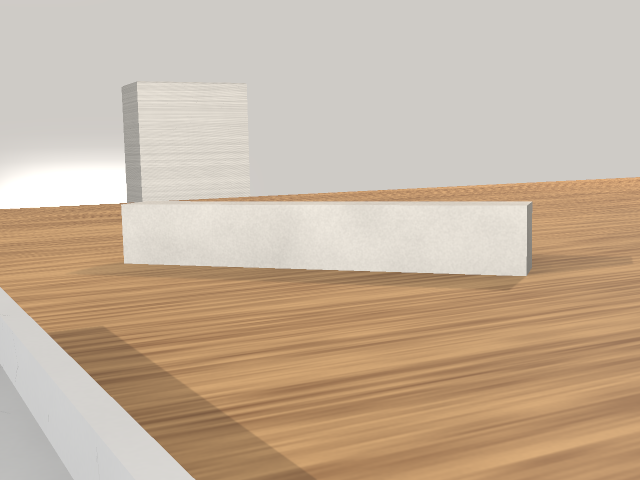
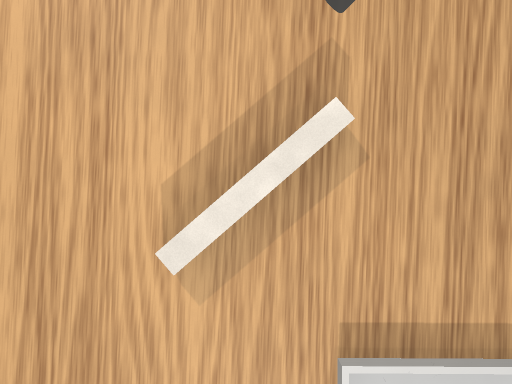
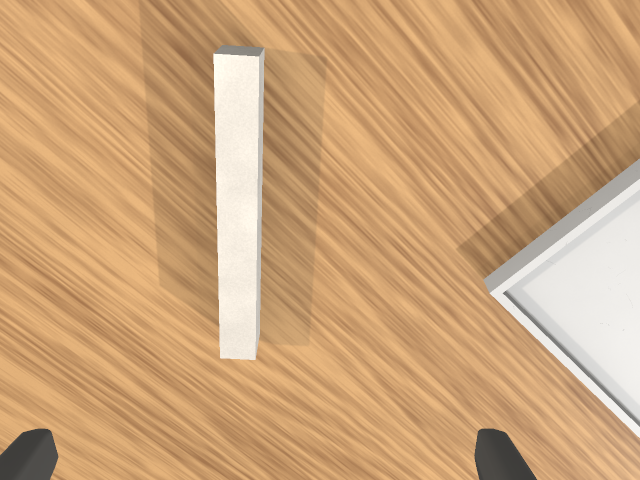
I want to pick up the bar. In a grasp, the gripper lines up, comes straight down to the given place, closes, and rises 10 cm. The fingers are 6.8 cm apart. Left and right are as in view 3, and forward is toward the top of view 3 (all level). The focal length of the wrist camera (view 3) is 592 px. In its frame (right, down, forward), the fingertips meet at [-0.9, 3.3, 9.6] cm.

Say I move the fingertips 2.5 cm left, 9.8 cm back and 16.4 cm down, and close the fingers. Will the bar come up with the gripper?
Yes.

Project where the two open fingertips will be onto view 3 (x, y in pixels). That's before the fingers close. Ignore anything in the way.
[182, 337] and [322, 337]
